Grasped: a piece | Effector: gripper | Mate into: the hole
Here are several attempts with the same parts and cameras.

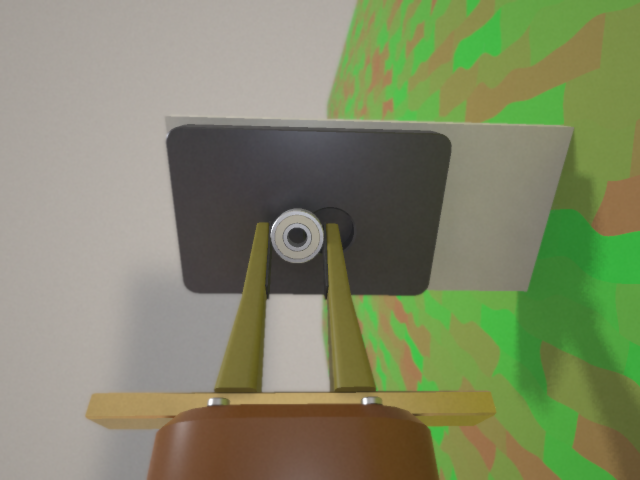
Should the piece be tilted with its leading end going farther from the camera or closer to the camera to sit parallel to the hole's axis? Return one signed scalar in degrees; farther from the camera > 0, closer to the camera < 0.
-11
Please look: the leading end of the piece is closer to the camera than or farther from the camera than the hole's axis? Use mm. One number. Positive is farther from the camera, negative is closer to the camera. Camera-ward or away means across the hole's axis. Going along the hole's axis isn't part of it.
-3.3
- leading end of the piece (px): (297,233)
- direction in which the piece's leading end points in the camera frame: [-0.01, -0.21, 0.98]

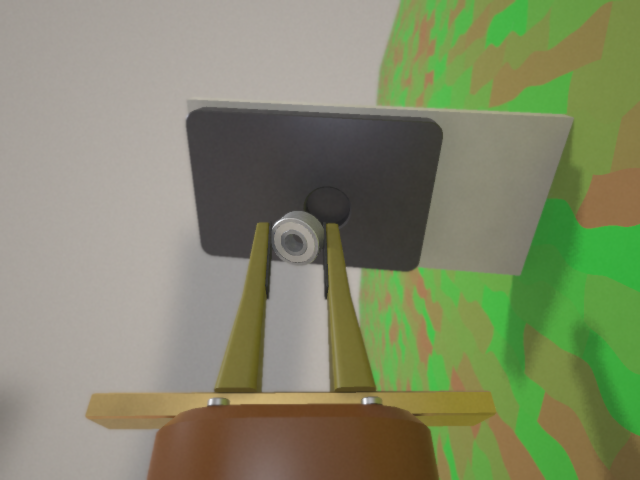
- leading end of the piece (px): (301,234)
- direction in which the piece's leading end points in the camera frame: [0.33, -0.43, 0.84]

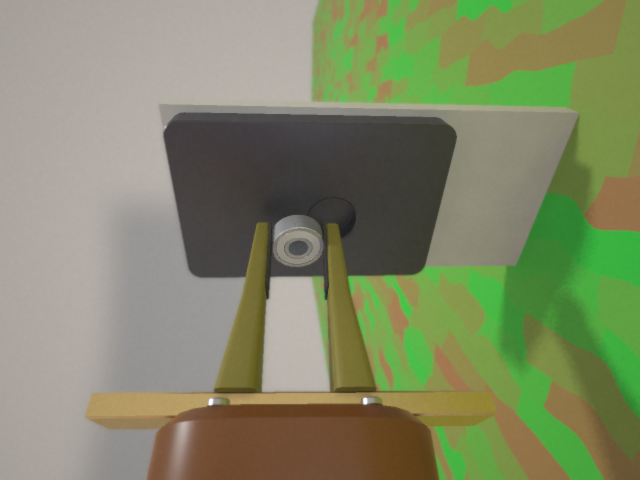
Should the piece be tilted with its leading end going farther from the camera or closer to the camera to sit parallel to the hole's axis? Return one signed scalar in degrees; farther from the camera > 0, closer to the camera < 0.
+7
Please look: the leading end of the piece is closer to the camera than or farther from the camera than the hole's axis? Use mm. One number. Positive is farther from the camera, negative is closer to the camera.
-1.8
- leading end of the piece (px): (296,235)
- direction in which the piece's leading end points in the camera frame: [-0.11, -0.65, 0.75]

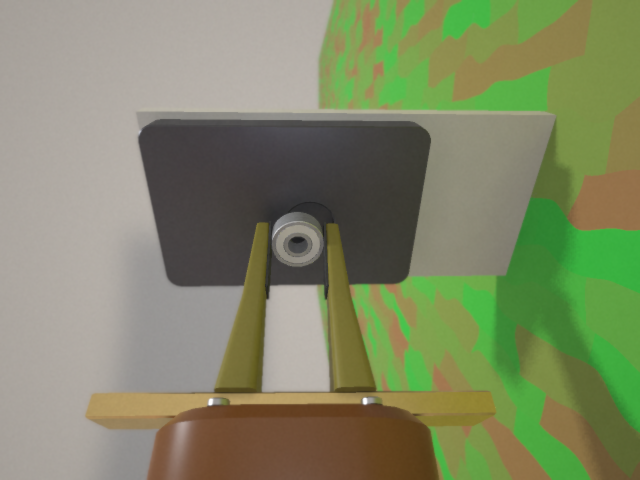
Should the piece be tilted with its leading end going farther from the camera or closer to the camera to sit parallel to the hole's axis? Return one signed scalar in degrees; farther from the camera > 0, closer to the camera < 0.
+2
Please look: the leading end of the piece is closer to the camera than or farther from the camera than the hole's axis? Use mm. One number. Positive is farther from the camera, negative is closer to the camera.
-1.0
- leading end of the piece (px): (297,235)
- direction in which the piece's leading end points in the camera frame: [-0.07, -0.51, 0.85]

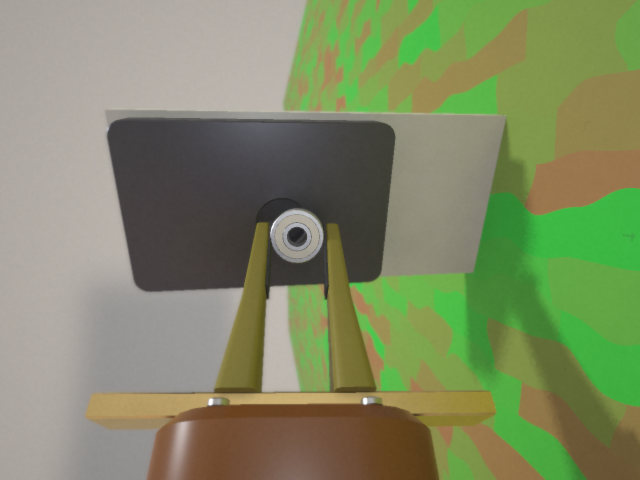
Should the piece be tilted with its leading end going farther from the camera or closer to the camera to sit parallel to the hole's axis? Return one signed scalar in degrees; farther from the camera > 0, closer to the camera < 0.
-14
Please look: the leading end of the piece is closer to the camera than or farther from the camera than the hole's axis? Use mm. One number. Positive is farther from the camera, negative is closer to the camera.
+1.1
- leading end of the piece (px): (298,233)
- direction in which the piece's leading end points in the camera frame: [0.00, -0.19, 0.98]

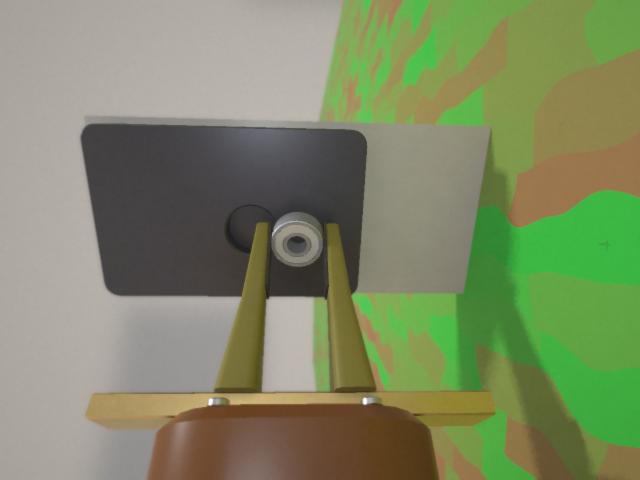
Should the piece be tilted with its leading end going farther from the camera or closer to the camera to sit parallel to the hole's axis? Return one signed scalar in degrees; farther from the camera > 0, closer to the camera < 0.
+13
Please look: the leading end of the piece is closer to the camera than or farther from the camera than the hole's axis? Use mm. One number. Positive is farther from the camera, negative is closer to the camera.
-4.4
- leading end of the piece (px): (298,235)
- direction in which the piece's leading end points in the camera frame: [0.02, -0.51, 0.86]

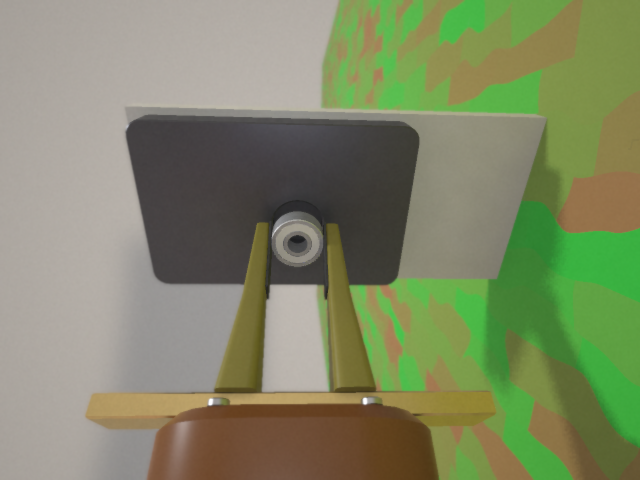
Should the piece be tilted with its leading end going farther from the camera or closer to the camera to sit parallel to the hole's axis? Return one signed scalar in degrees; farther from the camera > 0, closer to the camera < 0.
0
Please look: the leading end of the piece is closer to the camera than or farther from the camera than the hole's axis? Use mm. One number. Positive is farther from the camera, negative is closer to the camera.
0.0
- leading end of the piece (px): (297,234)
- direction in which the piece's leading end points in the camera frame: [-0.03, -0.48, 0.88]

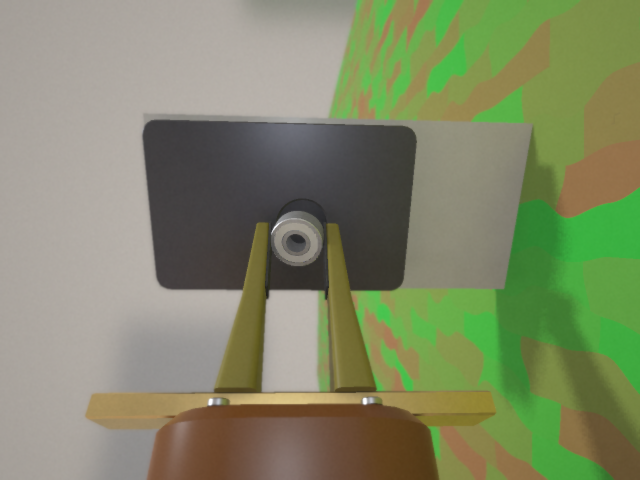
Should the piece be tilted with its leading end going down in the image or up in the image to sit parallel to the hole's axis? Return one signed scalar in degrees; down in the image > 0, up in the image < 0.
+10
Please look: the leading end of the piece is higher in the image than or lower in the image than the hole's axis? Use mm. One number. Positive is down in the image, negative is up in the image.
+1.4
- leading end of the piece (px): (299,234)
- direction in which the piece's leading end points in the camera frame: [0.11, -0.44, 0.89]
